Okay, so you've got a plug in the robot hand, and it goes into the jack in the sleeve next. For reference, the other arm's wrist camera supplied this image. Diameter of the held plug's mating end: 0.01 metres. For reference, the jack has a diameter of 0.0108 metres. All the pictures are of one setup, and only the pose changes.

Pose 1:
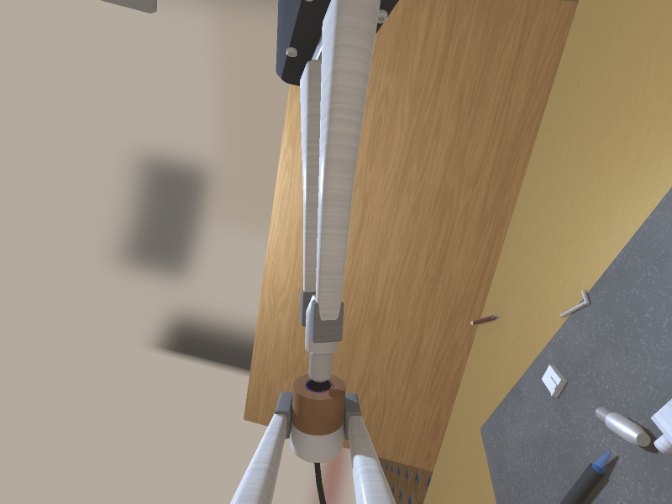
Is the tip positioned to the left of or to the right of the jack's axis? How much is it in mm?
0.0 mm
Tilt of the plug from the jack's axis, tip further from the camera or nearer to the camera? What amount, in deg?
0°
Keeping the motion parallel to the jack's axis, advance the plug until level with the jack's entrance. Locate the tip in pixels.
[319, 384]

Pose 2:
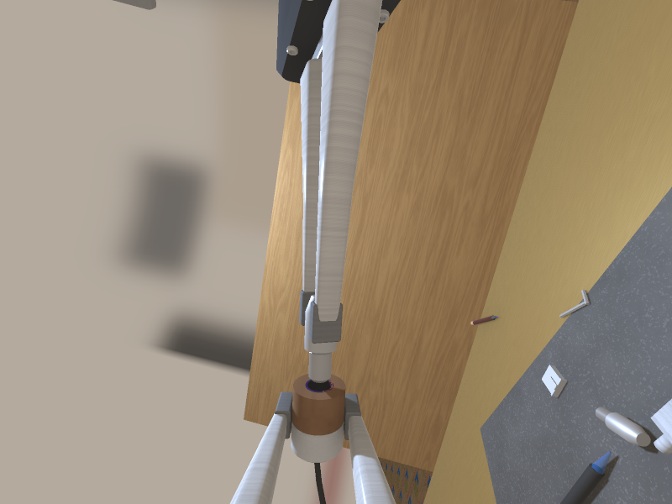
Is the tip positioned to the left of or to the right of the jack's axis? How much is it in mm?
0.0 mm
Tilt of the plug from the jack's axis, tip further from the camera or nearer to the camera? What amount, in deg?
Nearer, 3°
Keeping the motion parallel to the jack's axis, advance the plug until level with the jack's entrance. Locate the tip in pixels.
[319, 384]

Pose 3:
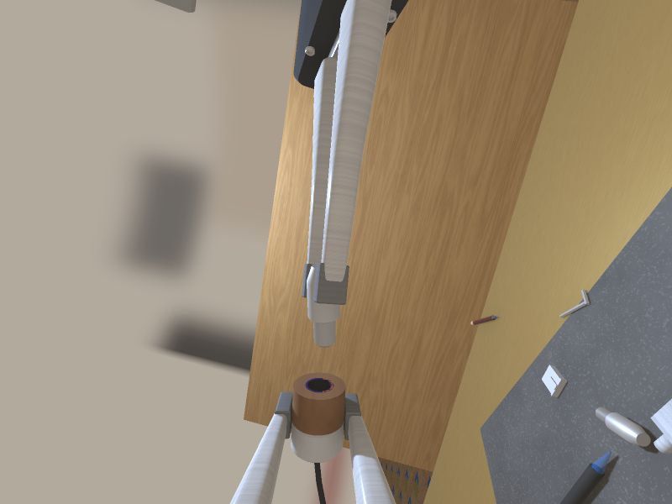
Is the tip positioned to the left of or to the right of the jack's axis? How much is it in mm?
Right, 1.7 mm
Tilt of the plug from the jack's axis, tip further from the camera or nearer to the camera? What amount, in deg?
Further, 11°
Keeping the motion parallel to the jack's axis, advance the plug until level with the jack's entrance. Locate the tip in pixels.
[323, 379]

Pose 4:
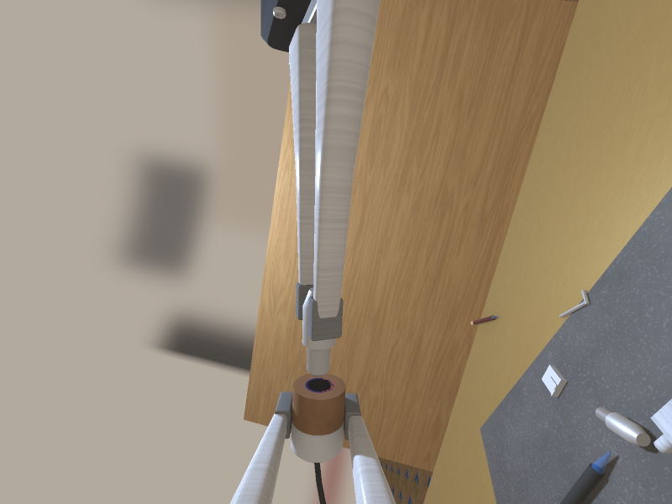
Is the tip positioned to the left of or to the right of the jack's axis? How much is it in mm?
Left, 0.9 mm
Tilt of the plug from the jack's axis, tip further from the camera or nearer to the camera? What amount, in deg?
Further, 6°
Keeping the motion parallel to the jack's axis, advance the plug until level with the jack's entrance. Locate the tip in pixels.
[317, 387]

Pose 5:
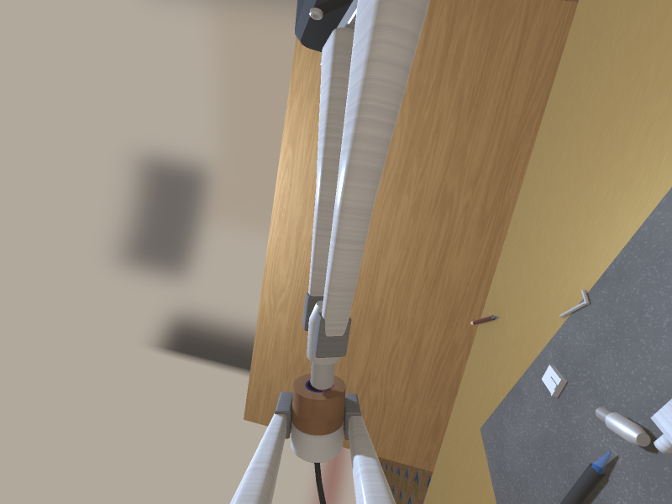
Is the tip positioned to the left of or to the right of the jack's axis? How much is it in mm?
Right, 1.0 mm
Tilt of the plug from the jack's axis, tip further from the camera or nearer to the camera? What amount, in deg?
Further, 7°
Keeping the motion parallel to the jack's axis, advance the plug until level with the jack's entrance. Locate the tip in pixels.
[321, 388]

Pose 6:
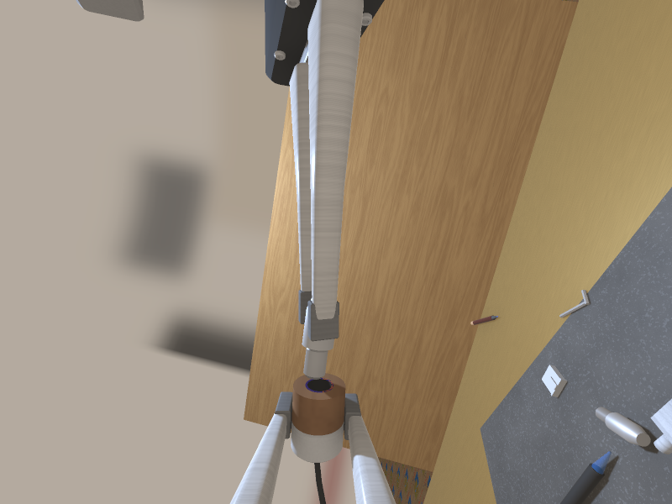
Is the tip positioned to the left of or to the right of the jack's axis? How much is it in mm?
Left, 2.7 mm
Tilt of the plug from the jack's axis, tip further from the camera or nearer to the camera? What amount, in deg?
Nearer, 5°
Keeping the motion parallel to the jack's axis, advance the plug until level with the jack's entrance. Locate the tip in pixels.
[313, 381]

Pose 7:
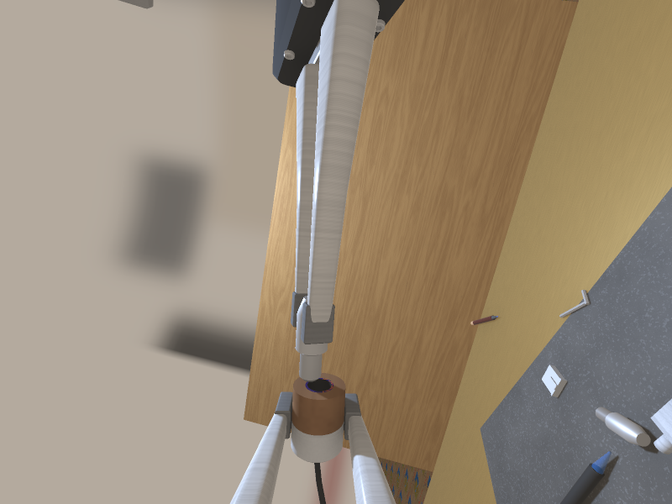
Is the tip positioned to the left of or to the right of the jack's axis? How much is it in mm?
Left, 4.5 mm
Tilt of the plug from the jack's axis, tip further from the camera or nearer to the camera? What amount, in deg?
Further, 3°
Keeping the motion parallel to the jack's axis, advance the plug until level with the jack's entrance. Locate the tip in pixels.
[309, 381]

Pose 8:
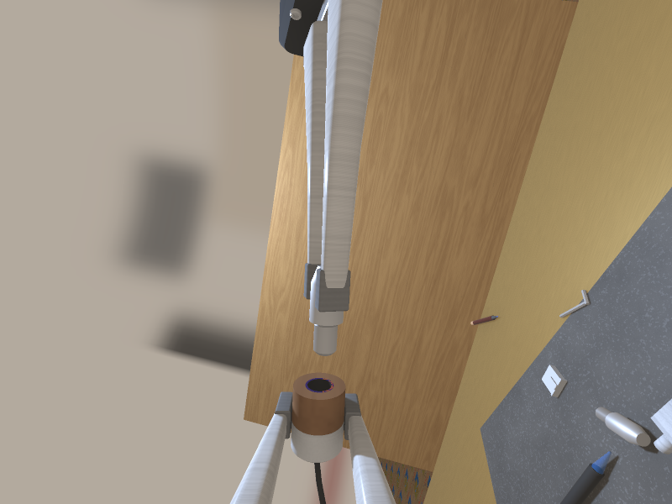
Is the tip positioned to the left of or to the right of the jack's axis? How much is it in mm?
Right, 1.6 mm
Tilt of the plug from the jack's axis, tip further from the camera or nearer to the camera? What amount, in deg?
Further, 1°
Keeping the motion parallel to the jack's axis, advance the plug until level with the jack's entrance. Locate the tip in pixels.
[322, 390]
